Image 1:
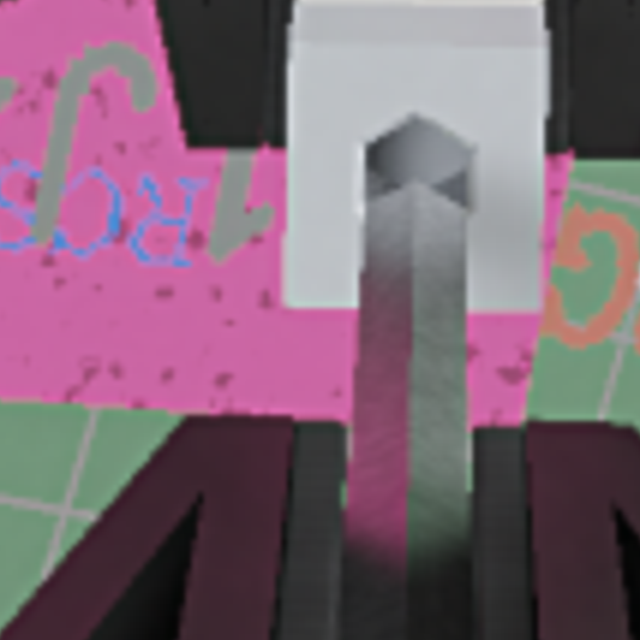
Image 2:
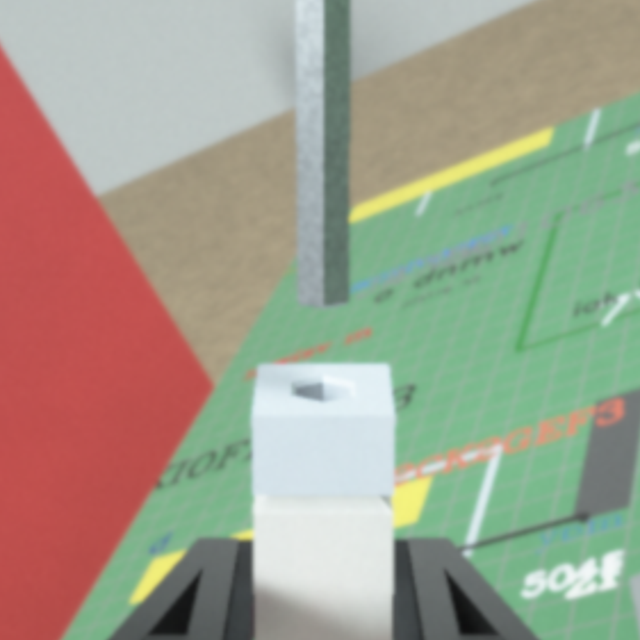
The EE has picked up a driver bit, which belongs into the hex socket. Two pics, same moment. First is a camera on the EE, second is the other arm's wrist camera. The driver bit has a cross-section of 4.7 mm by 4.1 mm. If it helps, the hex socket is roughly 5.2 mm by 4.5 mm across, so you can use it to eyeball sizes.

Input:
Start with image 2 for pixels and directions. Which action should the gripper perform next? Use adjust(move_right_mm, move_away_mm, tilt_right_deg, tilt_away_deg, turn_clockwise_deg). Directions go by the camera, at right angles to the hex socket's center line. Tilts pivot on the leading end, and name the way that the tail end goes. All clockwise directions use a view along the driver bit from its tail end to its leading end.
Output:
adjust(0.0, 0.0, 0, 0, 0)
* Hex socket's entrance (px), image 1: (415, 177)
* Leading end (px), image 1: (414, 233)
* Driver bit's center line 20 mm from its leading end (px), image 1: (410, 409)
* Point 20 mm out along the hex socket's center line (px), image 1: (411, 338)
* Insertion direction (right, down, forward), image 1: [-0.01, -0.15, 0.99]
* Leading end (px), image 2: (323, 300)
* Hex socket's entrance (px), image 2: (323, 388)
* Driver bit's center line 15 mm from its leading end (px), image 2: (323, 114)
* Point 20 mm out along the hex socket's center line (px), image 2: (323, 145)
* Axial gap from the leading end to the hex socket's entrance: 7.5 mm
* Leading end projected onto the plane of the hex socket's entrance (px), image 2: (323, 388)
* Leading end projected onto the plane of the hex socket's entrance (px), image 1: (415, 177)
